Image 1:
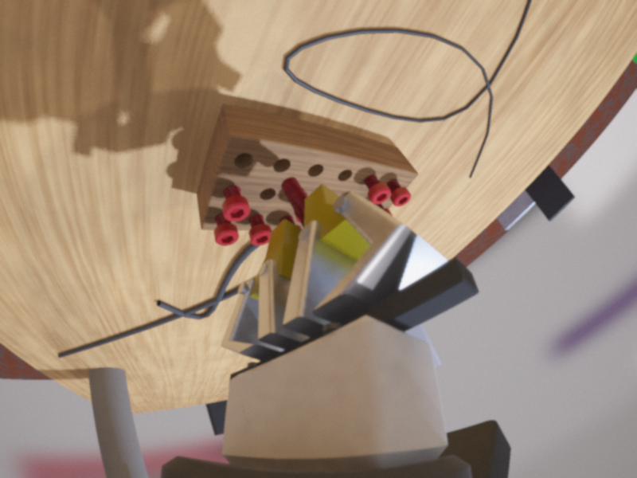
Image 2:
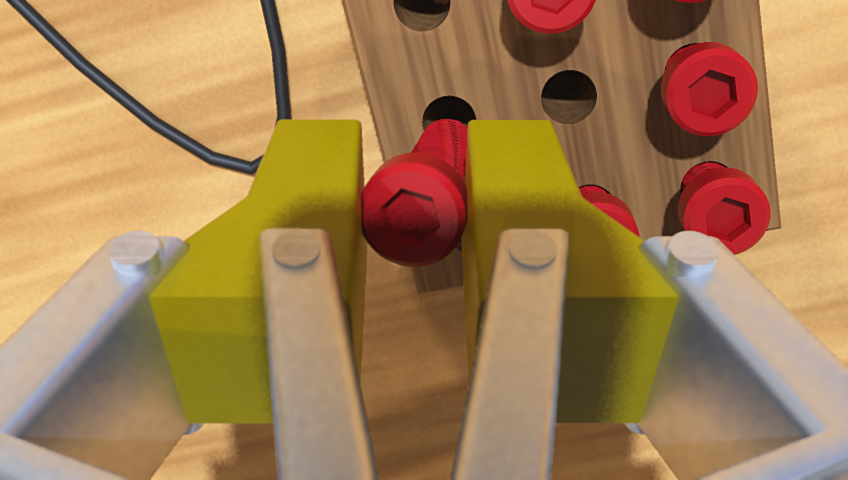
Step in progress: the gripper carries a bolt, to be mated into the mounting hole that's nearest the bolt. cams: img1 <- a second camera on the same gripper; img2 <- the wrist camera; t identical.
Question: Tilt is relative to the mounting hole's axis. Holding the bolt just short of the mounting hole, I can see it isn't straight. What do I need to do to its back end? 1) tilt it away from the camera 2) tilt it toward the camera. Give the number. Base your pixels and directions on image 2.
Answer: 1
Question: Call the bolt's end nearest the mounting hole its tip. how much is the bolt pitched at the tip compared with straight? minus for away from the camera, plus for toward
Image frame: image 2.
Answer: -2.5°
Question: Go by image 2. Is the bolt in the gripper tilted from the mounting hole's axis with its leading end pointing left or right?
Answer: Right
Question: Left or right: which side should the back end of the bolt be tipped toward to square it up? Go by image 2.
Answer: Right
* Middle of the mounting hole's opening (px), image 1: (281, 165)
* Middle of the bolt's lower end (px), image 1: (289, 183)
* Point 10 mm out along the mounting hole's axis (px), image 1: (288, 180)
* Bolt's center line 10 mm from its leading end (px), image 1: (297, 198)
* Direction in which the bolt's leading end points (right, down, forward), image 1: [-0.43, -0.75, 0.50]
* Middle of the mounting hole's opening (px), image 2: (449, 122)
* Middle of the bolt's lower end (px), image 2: (447, 144)
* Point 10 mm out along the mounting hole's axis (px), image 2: (446, 140)
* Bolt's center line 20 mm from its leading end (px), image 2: (428, 182)
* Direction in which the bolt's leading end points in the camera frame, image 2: [0.15, -0.34, 0.93]
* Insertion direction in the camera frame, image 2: [0.07, -0.39, 0.92]
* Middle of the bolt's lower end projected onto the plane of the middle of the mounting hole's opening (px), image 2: (450, 121)
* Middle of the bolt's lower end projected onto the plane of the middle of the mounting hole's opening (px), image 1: (281, 166)
